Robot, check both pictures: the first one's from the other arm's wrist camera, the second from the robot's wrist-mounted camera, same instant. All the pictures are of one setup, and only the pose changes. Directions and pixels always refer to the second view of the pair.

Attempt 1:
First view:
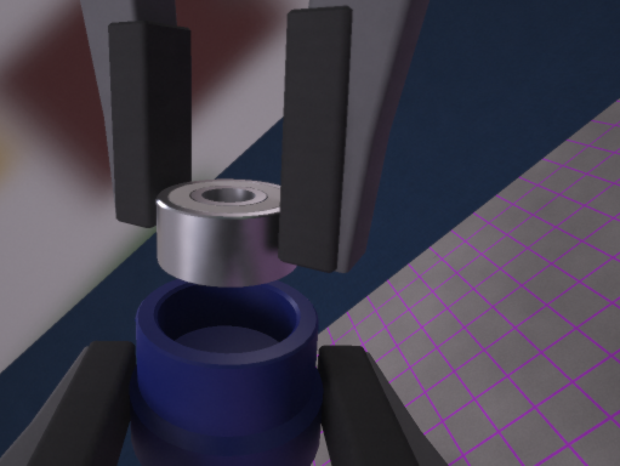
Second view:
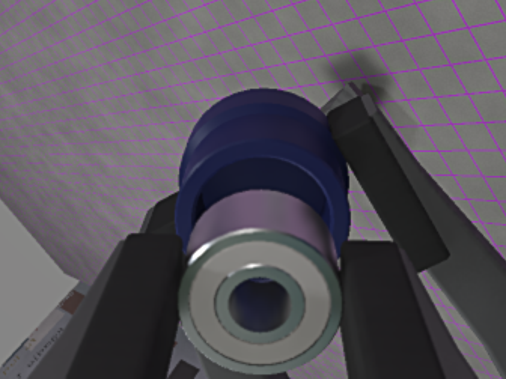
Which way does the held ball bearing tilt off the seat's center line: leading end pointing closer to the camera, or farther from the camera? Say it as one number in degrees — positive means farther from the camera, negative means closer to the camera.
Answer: 0
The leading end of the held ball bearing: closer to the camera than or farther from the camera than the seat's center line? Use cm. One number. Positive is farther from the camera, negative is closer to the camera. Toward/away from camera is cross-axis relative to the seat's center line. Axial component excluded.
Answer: 0.00
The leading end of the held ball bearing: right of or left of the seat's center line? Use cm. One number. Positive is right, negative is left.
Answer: 0.00

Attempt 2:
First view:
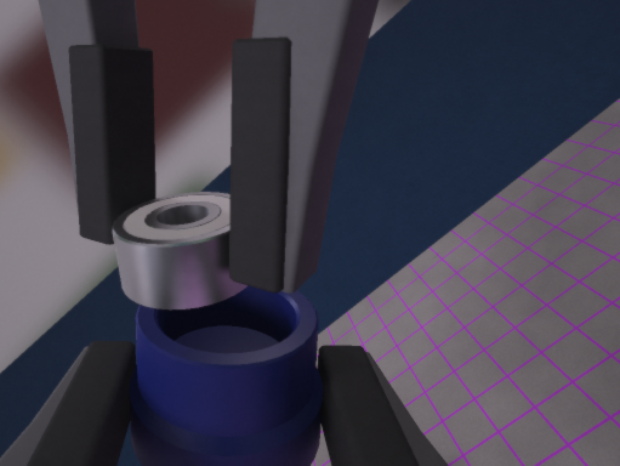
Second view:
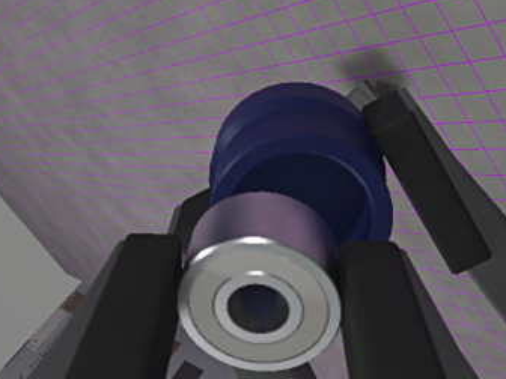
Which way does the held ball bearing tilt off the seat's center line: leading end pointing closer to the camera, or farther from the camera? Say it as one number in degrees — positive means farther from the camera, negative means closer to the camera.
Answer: -6
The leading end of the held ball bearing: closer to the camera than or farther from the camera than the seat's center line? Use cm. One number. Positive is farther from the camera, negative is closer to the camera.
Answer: +0.20
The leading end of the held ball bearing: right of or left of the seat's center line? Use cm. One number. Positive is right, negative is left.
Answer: -0.63

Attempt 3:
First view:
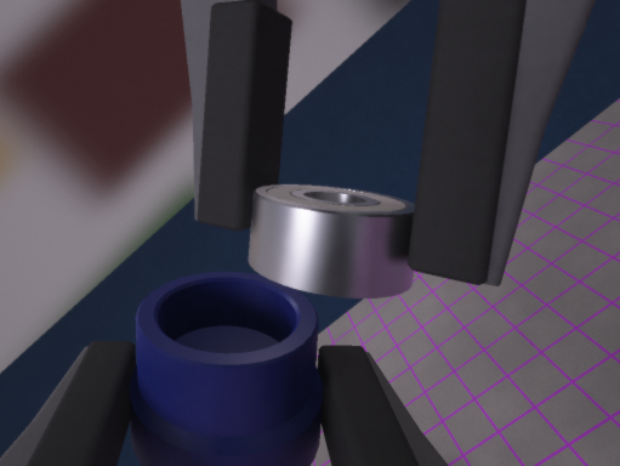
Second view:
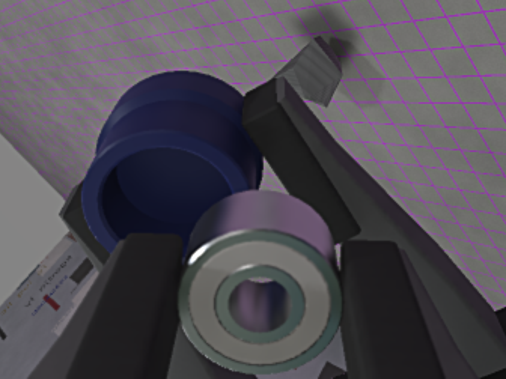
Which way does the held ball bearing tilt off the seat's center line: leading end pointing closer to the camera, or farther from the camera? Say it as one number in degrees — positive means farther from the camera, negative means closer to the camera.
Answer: +7
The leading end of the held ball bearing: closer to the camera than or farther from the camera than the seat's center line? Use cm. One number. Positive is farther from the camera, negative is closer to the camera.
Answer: -0.28
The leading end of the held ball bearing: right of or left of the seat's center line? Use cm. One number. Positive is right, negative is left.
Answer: +1.72
